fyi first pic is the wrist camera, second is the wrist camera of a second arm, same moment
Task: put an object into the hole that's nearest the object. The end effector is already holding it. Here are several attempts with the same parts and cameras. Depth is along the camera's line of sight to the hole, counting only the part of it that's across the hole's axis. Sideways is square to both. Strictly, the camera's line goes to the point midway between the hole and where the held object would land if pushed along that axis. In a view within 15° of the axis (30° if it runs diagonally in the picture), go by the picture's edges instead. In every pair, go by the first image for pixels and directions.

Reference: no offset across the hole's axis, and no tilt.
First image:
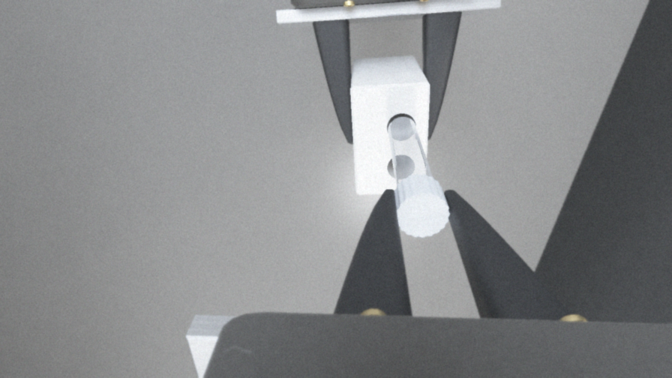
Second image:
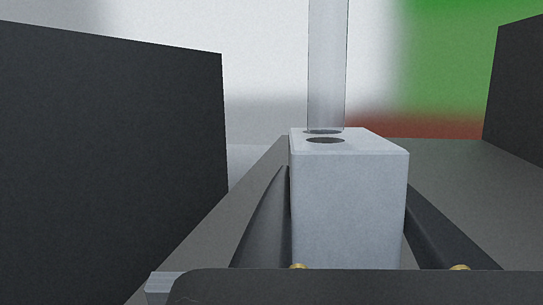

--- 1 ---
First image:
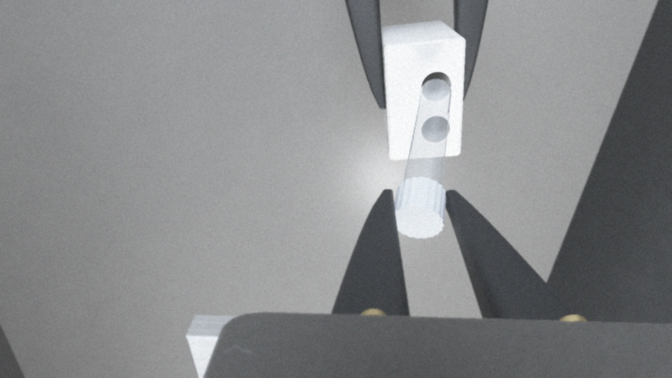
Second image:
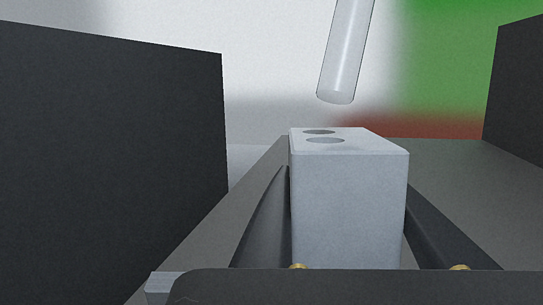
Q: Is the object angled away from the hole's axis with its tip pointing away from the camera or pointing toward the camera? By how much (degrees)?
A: Toward, 9°

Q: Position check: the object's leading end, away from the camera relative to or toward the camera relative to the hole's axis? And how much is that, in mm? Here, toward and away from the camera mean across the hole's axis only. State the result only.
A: Toward, 3.1 mm

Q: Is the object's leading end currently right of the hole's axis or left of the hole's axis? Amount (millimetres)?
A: Left, 0.9 mm

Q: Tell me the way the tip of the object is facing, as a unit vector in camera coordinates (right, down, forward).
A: [0.24, -0.73, 0.64]

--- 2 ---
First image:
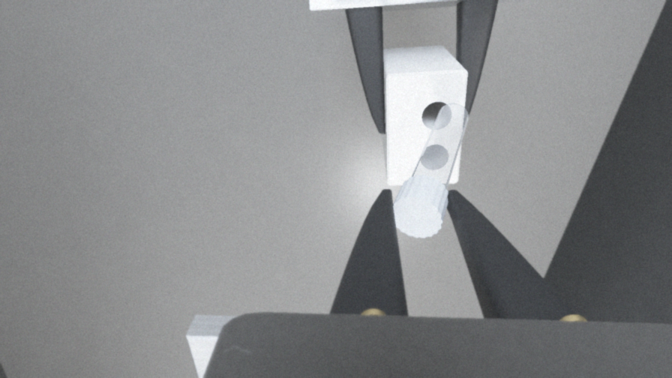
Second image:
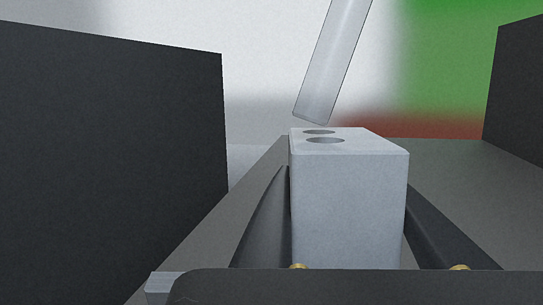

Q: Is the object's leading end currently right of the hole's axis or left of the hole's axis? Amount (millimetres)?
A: Right, 6.4 mm

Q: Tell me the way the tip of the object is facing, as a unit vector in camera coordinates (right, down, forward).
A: [0.37, -0.58, 0.73]

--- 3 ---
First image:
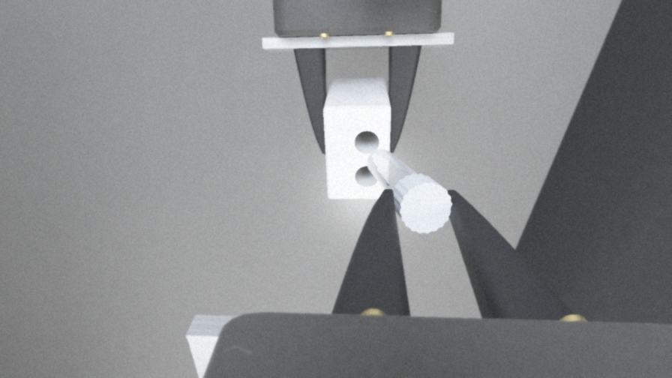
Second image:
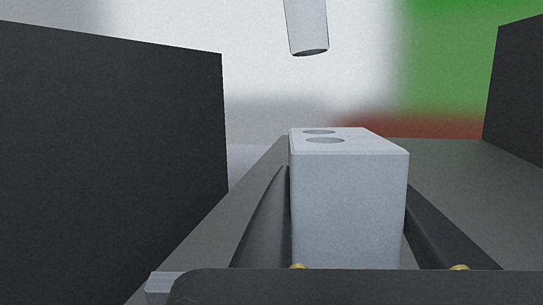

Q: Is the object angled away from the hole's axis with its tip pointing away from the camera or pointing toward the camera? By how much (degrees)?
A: Away, 14°

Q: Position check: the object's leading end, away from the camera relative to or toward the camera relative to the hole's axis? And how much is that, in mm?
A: Toward, 2.2 mm

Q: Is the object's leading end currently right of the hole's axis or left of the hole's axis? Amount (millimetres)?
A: Right, 6.2 mm

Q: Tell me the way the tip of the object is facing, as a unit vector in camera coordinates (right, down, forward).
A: [-0.09, -0.27, 0.96]
